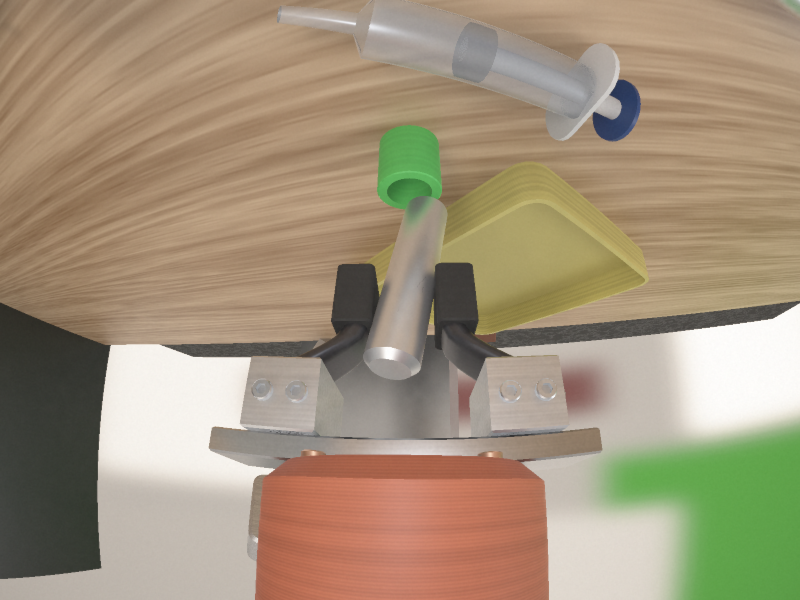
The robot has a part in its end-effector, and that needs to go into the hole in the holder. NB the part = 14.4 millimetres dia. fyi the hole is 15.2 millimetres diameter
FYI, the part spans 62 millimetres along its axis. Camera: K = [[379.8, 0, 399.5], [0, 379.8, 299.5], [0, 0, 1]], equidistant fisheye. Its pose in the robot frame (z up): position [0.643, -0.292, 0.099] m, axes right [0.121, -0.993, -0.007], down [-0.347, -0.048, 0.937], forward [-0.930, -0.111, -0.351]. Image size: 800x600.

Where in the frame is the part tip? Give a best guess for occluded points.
(427, 209)

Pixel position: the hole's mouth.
(409, 192)

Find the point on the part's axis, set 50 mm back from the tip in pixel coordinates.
(399, 328)

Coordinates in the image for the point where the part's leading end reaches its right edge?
(442, 210)

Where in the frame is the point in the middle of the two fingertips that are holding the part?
(405, 281)

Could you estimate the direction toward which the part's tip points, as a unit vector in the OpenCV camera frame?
[0.19, -0.77, 0.61]

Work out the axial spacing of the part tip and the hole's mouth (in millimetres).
3 mm

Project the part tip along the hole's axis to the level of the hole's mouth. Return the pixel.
(426, 202)

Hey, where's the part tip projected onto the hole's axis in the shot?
(409, 199)

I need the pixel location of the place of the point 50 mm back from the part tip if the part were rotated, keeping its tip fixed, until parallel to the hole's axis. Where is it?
(430, 352)

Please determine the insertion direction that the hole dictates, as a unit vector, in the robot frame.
[0.00, 0.00, -1.00]

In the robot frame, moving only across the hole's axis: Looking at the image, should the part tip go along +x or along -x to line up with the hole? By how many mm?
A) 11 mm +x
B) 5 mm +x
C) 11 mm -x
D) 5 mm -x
B

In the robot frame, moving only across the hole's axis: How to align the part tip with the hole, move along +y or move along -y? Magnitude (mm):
+y, 7 mm

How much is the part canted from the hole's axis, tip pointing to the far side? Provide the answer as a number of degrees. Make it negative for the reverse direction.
+18

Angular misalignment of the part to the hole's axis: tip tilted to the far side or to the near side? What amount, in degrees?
far side, 18°

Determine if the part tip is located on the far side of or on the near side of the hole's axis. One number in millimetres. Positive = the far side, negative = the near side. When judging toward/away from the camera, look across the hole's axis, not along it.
+6

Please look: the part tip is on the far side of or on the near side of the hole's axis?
far side

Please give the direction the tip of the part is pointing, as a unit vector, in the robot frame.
[-0.27, -0.22, -0.94]
